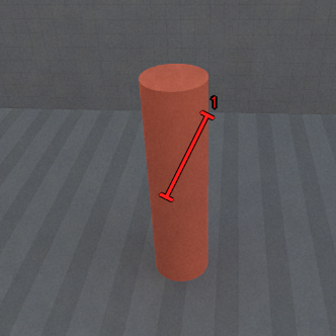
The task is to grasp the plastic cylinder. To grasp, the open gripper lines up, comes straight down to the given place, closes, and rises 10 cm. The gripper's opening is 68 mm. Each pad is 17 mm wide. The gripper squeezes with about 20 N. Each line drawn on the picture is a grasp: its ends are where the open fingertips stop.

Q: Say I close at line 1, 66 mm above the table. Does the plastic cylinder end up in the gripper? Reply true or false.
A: true
